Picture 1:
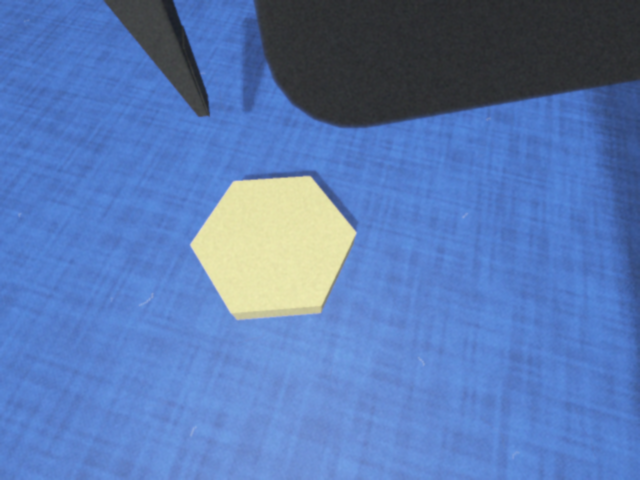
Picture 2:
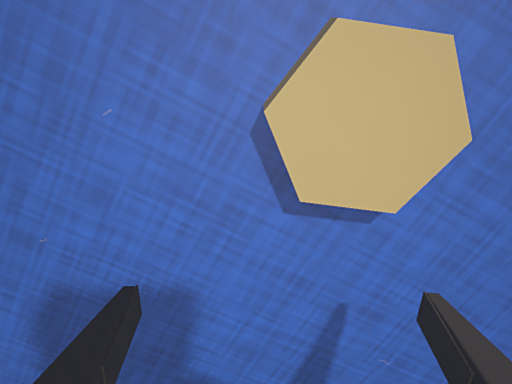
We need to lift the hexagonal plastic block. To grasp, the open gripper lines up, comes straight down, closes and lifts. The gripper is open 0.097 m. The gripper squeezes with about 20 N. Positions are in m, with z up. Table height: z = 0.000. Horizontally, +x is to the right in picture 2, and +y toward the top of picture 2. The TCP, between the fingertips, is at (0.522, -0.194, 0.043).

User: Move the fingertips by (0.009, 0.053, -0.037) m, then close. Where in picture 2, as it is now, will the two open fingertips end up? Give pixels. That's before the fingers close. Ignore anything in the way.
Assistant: (172, 121) and (430, 127)

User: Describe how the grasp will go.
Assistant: A finger hits the hexagonal plastic block on the way in.
